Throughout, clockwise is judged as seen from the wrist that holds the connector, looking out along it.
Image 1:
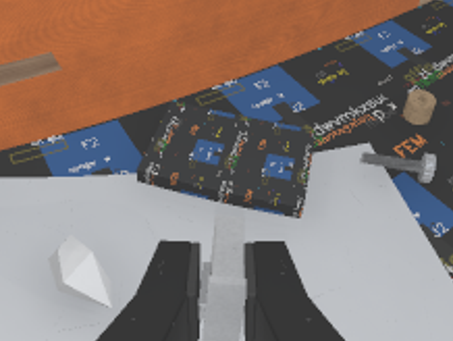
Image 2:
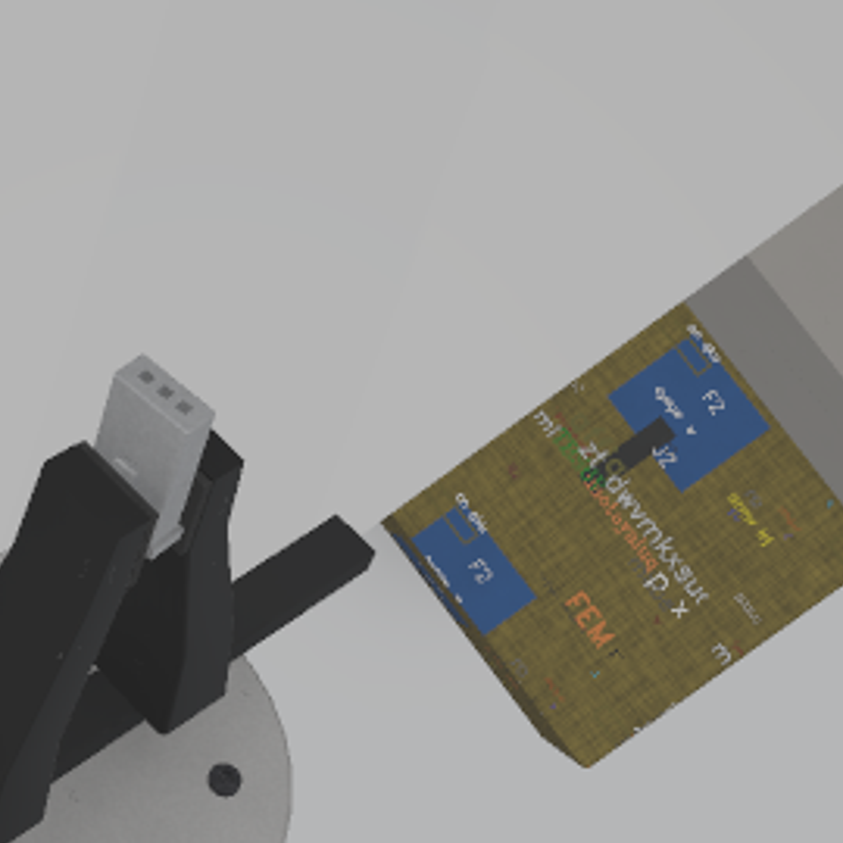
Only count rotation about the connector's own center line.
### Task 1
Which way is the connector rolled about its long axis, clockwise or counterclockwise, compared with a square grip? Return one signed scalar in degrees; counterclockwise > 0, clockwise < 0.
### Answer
-5
